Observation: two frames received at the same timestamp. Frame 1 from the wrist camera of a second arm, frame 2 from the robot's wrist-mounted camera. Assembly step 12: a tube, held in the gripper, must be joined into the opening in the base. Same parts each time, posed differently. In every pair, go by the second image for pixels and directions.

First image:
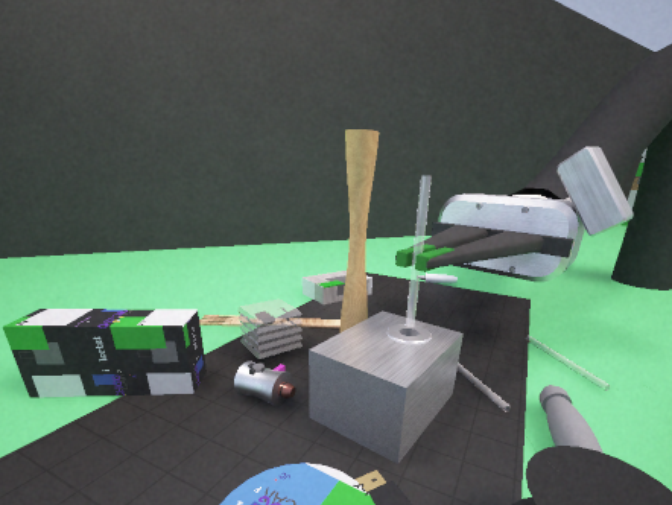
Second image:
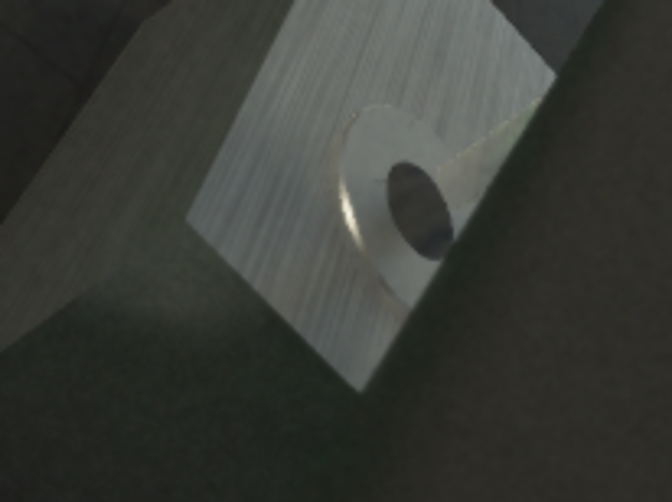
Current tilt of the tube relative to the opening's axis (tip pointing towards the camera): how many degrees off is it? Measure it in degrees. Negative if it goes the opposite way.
0
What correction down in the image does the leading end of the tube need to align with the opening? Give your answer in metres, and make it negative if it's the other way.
0.0000
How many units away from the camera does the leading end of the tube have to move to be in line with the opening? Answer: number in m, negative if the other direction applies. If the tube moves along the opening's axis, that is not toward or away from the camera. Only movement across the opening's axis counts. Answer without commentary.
0.0000
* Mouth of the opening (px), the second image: [420, 210]
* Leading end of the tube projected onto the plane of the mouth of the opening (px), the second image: [420, 210]

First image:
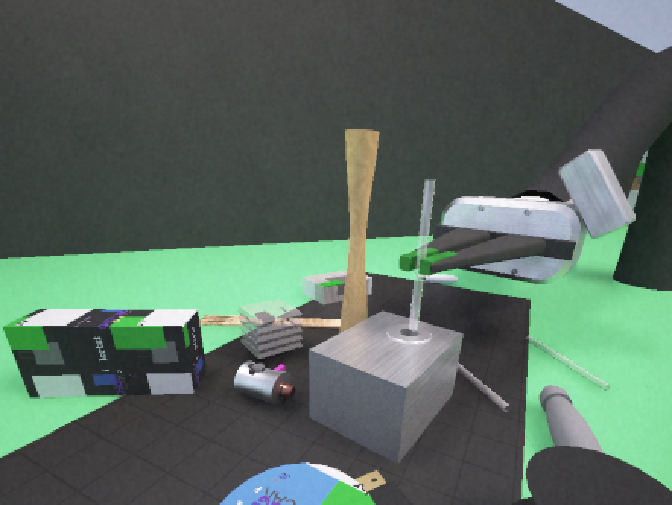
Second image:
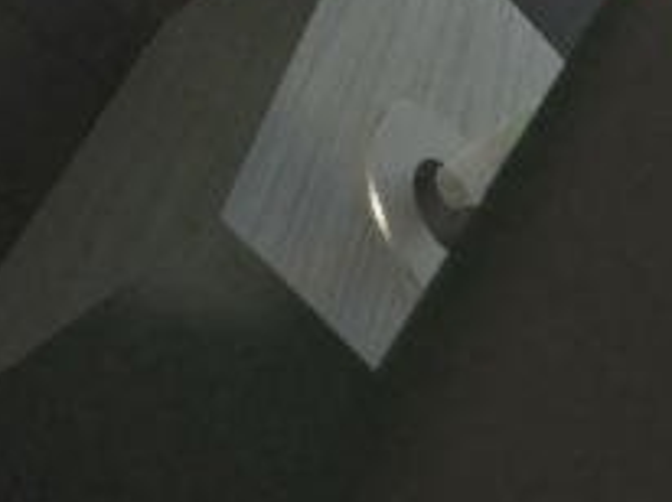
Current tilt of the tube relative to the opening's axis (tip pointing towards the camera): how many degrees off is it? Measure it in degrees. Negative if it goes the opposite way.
0
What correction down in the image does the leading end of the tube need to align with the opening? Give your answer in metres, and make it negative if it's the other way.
+0.0013
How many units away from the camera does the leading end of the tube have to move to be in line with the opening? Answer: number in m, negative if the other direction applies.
+0.0016
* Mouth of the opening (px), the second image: [446, 206]
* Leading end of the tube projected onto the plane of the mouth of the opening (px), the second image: [434, 200]

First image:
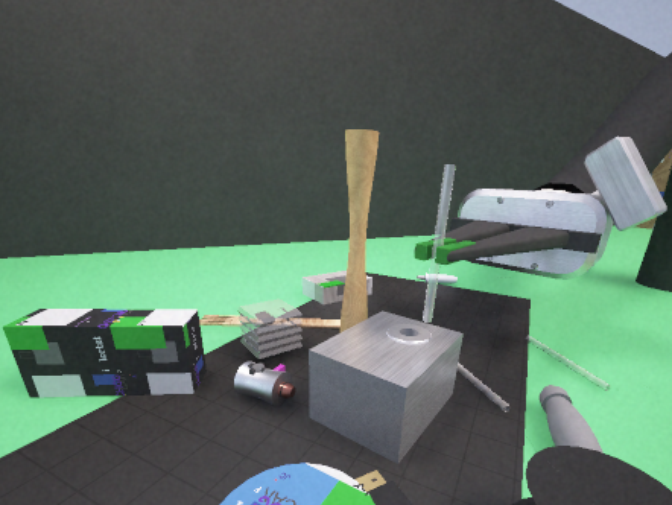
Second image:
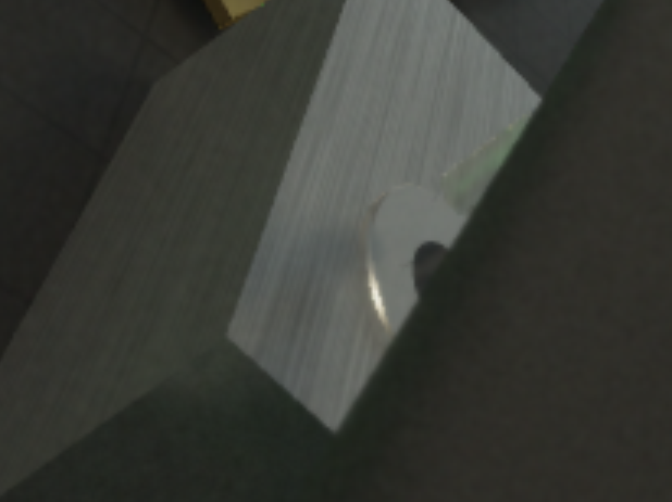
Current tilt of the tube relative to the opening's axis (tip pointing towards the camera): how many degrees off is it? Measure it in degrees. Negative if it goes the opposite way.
0
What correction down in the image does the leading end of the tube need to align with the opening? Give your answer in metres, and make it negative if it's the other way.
+0.0076
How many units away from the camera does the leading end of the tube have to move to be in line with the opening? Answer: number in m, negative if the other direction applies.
+0.0056
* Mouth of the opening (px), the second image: [445, 290]
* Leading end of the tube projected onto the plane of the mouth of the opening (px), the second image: [389, 241]

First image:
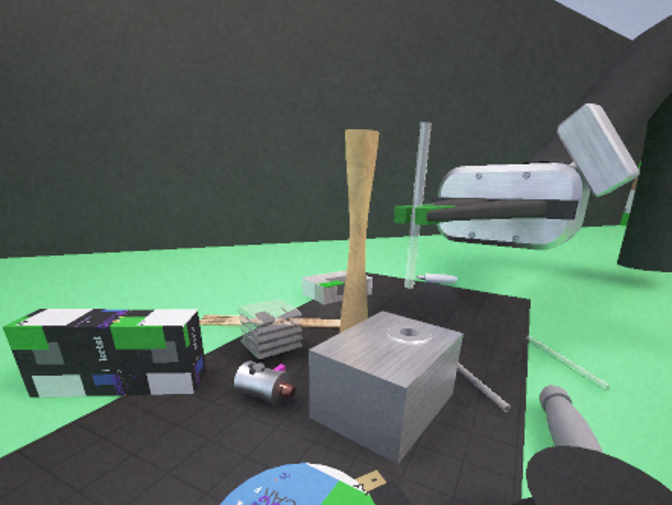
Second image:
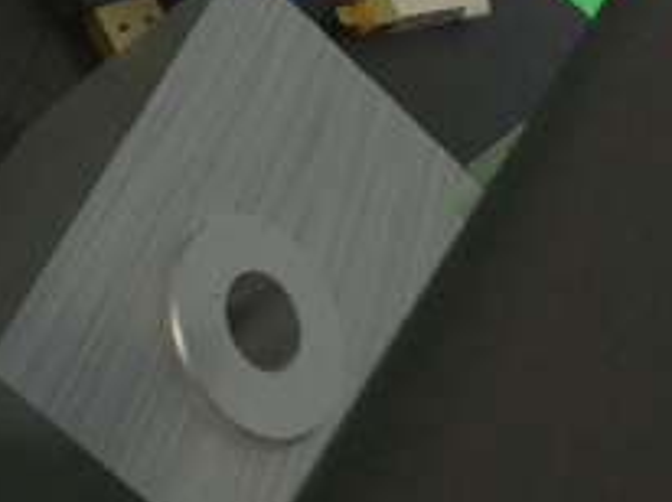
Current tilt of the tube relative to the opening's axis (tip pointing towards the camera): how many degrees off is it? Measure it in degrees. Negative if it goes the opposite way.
0
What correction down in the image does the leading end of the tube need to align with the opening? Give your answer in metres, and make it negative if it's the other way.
-0.0027
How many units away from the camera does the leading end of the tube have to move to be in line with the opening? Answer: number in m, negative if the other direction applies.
-0.0013
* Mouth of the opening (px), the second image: [264, 320]
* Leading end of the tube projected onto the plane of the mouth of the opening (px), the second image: [283, 338]

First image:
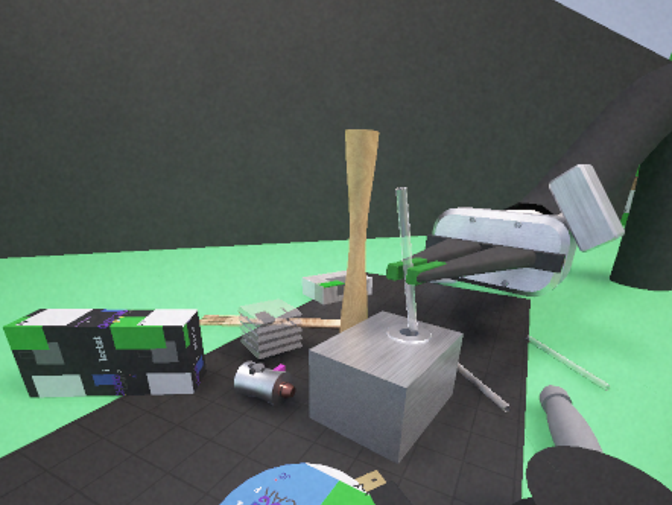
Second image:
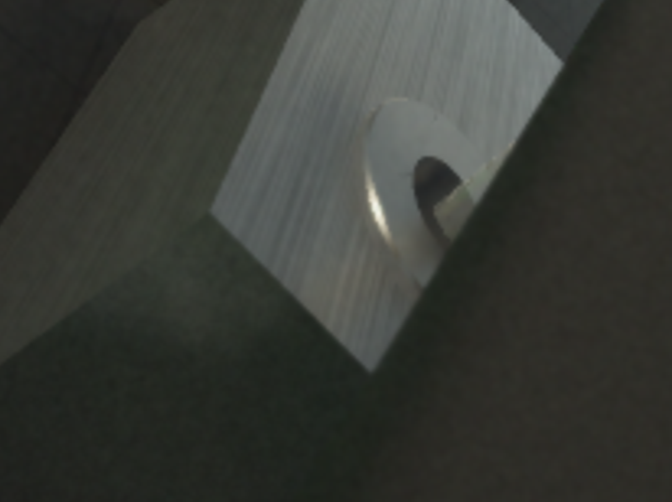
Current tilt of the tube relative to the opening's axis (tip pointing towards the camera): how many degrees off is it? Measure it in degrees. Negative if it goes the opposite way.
+15
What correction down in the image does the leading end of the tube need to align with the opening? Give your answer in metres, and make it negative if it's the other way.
-0.0017
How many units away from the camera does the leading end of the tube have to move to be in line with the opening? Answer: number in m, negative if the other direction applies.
+0.0038
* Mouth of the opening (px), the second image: [447, 206]
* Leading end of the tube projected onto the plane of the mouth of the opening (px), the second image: [440, 233]
